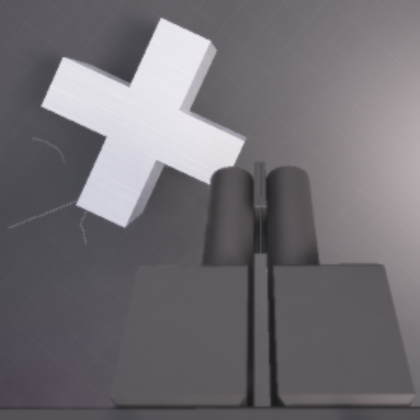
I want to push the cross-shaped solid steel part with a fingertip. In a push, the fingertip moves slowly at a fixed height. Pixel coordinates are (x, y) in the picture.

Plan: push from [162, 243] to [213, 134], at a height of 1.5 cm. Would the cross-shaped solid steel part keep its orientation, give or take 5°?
No.
